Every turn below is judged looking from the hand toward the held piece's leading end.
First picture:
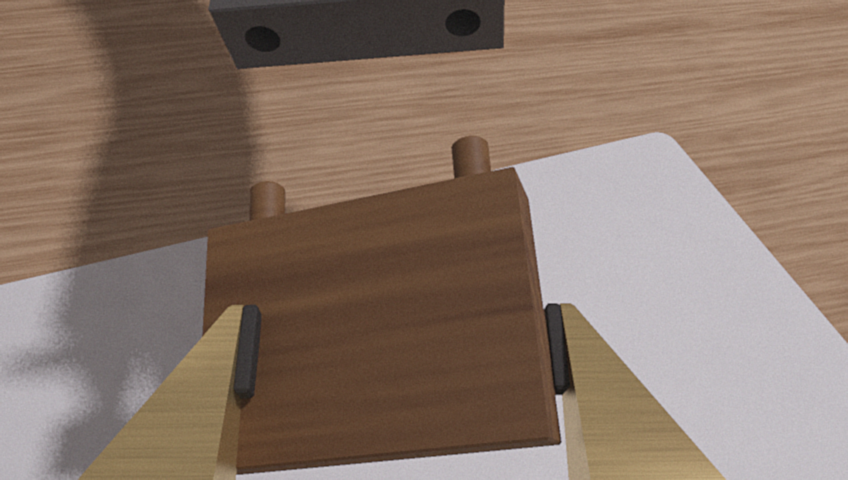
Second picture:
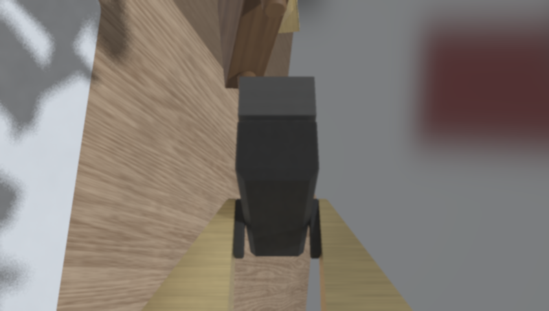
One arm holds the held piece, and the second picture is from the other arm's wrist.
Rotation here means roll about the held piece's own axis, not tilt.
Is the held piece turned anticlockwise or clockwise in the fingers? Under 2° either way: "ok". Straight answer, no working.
Anticlockwise

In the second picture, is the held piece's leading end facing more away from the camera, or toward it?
Toward
